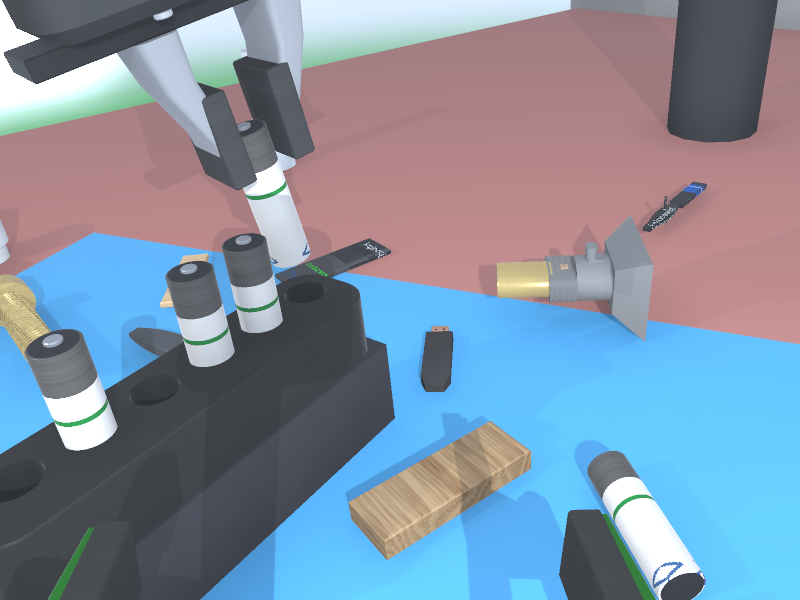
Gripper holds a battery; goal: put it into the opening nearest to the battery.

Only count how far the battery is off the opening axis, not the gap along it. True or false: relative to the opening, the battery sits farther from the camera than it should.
True
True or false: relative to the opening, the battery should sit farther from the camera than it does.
False
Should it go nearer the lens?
Yes
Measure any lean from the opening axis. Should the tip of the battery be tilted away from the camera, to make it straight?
No
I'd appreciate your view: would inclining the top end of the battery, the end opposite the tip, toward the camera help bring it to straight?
No
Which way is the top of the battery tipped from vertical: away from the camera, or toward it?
toward
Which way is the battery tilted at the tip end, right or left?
Right
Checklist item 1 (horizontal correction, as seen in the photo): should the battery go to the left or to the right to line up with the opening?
Right
